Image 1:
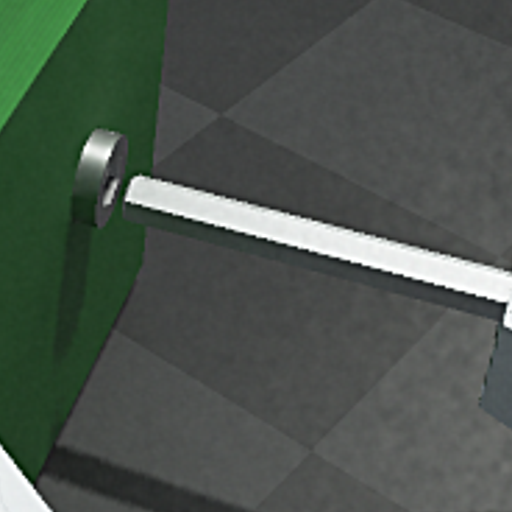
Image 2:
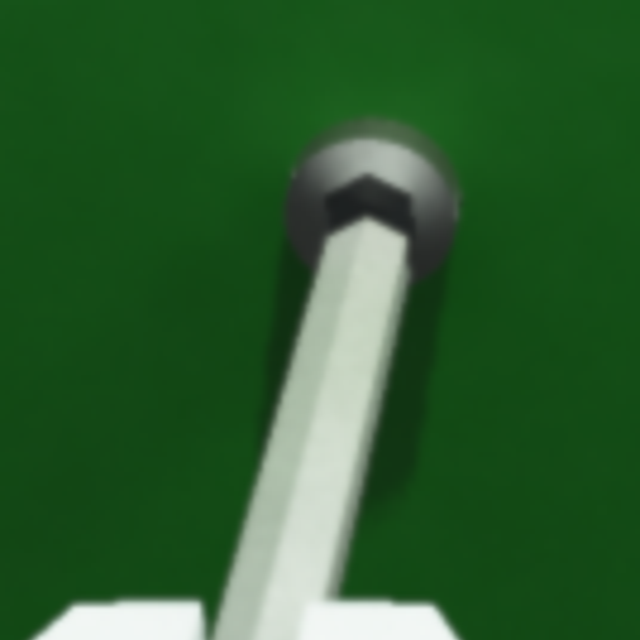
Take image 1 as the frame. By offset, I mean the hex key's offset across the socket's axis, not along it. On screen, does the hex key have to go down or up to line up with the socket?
Up
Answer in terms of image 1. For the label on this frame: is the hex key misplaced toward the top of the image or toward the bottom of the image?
Bottom
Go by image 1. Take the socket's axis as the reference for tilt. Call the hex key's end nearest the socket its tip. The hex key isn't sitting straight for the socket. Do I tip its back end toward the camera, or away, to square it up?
Away
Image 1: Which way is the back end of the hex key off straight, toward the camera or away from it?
Toward the camera, by 2°.
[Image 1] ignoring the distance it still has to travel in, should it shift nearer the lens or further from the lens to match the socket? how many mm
nearer the lens, 0.9 mm
